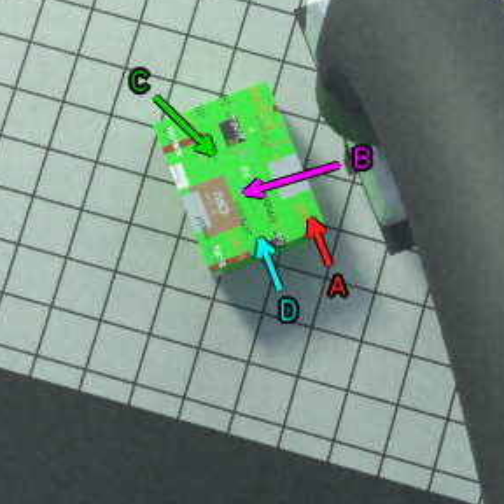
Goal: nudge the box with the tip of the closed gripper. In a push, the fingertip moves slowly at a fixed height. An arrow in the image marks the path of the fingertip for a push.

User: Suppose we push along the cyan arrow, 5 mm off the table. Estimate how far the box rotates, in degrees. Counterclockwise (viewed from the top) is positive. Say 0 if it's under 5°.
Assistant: 0
